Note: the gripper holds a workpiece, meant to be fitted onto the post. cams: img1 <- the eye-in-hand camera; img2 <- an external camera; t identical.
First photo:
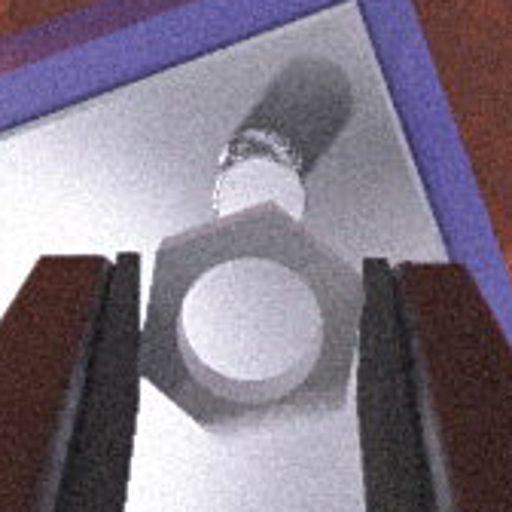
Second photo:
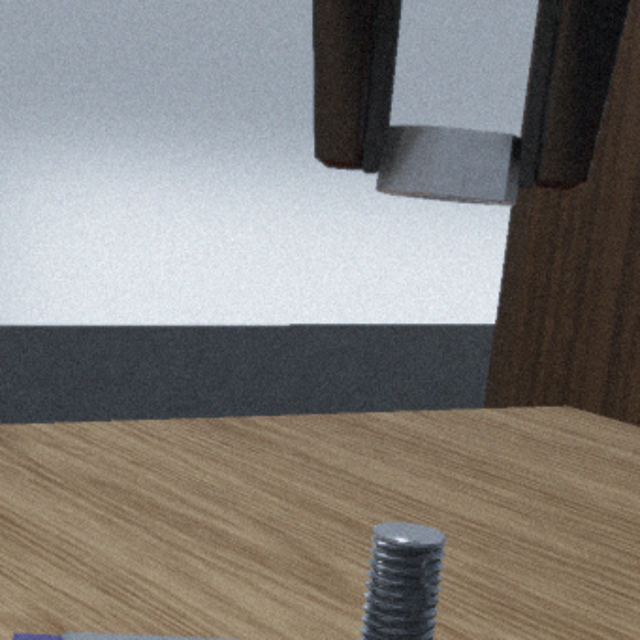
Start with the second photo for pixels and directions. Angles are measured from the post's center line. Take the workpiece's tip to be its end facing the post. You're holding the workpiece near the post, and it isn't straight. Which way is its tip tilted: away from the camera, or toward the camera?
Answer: toward
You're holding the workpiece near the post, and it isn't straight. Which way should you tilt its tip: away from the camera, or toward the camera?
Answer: away
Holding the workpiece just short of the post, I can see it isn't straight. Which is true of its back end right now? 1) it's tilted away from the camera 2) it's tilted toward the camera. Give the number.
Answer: 1
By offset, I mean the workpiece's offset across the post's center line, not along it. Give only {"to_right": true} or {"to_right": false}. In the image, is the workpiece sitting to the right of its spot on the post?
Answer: {"to_right": false}
